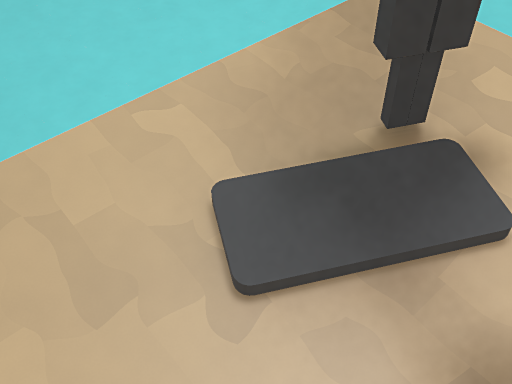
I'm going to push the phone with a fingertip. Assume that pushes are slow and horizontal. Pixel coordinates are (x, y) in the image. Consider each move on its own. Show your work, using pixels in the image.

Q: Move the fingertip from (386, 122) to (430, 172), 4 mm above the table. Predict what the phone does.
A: Center of mass: (357, 209)
Looking along the push, its line passes 49 mm left of the center of mass.
Pushing on the left turns it clockwise.
Answer: It slides, and turns clockwise by about 15° (seen from above).

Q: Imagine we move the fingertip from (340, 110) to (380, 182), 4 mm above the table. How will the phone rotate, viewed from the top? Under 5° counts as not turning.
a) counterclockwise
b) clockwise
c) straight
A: Center of mass: (357, 209)
Looking along the push, its line passes 19 mm left of the center of mass.
Pushing on the left turns it clockwise.
Answer: b

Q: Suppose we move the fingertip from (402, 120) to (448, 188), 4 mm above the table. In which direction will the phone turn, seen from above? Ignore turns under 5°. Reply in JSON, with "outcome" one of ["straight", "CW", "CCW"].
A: Center of mass: (357, 209)
Looking along the push, its line passes 51 mm left of the center of mass.
Pushing on the left turns it clockwise.
Answer: {"outcome": "CW"}

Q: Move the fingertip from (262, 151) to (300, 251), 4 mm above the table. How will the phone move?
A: Center of mass: (357, 209)
Looking along the push, its line passes 36 mm right of the center of mass.
Pushing on the right turns it counterclockwise.
Answer: It slides, and turns counterclockwise by about 35° (seen from above).

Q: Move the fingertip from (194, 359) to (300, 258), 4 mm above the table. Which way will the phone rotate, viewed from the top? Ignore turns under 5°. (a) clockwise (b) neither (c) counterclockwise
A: Center of mass: (357, 209)
Looking along the push, its line passes 2 mm left of the center of mass.
The fingertip meets that side 57° from head-on, so it slides along it, and the force ends up left of the center of mass.
That turns it clockwise.
Answer: a

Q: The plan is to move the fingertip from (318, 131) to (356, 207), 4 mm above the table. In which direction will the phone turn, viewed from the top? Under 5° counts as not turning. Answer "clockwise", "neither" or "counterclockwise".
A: Center of mass: (357, 209)
The line of the push goes through the center of mass.
That leaves almost no lever to turn it.
Answer: neither

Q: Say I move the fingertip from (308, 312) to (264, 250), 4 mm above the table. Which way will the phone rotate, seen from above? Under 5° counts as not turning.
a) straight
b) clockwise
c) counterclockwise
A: Center of mass: (357, 209)
Looking along the push, its line passes 54 mm left of the center of mass.
Pushing on the left turns it clockwise.
Answer: b
